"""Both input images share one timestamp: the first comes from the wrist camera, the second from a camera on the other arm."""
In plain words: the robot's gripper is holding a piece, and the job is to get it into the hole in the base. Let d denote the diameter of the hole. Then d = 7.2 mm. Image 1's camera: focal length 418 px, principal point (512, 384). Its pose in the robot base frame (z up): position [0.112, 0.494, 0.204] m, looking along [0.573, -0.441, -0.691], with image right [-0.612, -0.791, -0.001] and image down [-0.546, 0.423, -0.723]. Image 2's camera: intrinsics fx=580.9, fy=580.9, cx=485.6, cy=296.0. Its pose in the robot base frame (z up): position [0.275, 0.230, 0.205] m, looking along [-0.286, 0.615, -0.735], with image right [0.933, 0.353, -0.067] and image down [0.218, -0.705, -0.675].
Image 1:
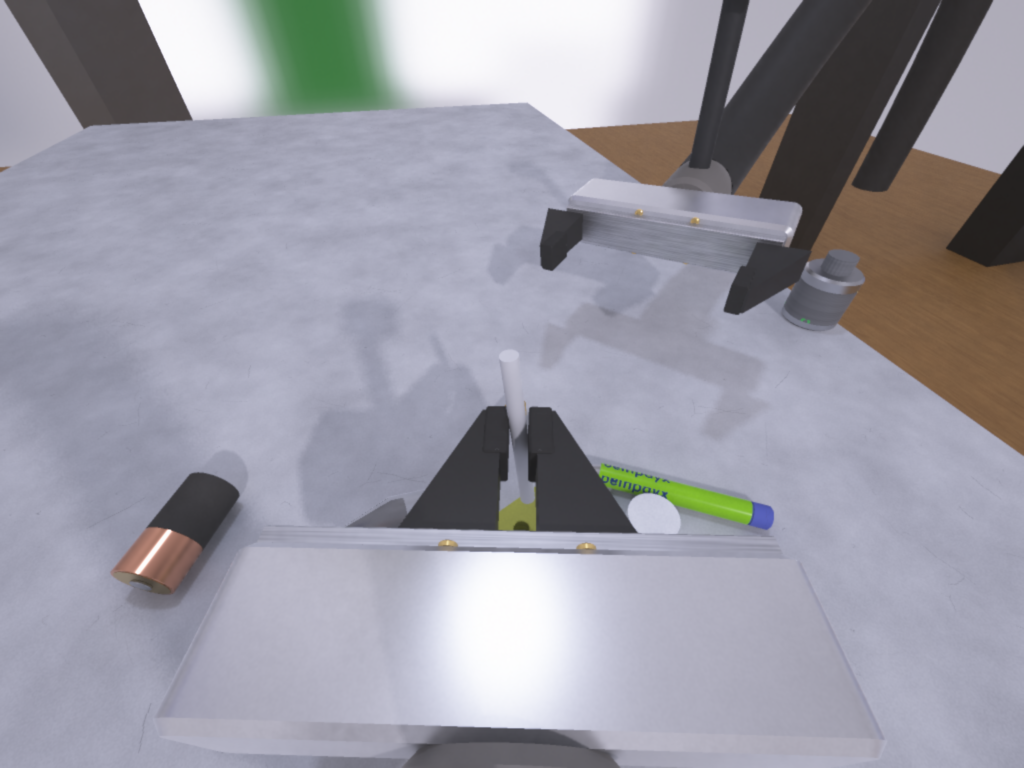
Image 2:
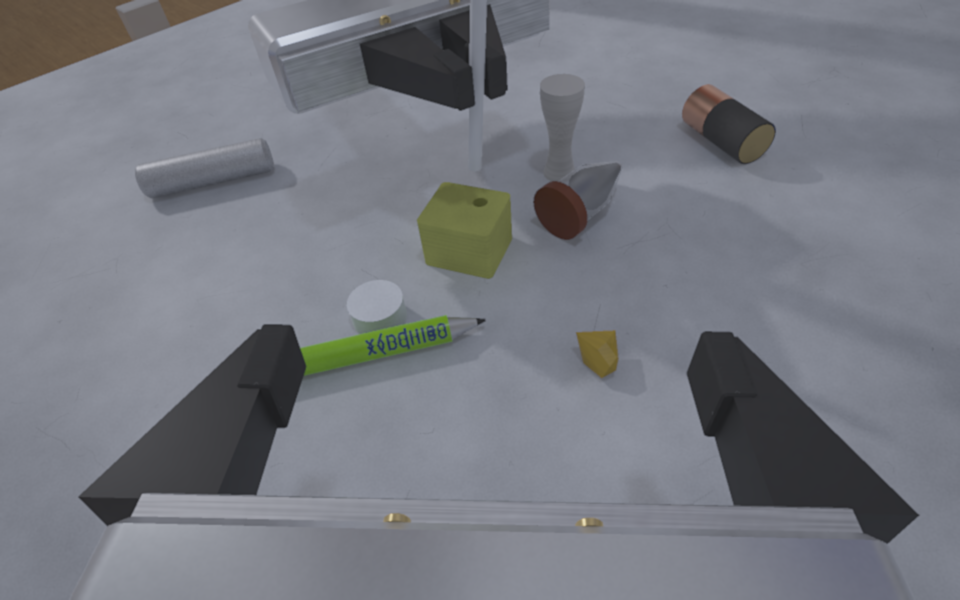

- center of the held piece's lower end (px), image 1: (527, 497)
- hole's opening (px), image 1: (521, 528)
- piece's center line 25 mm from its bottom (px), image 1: (522, 460)
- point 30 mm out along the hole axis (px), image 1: (522, 491)
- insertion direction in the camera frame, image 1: [0.00, 0.72, 0.69]
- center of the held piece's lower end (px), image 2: (474, 167)
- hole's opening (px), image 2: (479, 201)
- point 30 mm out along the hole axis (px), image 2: (474, 148)
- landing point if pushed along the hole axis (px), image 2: (478, 205)
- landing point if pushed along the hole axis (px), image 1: (526, 523)

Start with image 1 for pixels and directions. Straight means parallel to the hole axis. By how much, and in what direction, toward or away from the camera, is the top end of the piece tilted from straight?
2° away from the camera

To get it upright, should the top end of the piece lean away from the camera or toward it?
toward

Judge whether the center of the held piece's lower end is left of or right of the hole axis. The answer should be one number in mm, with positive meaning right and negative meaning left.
2.0

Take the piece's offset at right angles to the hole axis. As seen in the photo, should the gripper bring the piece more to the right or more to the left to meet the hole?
It should bring it more to the left.

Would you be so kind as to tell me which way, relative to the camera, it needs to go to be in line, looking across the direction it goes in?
Toward the camera

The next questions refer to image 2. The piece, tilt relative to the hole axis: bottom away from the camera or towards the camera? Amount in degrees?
1° towards

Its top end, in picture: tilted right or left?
right
